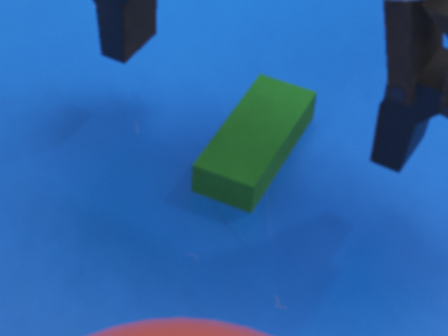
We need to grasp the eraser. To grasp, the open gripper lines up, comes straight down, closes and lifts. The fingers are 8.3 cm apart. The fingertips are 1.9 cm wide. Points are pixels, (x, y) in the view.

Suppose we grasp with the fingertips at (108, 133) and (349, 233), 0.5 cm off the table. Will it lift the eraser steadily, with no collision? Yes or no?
Yes
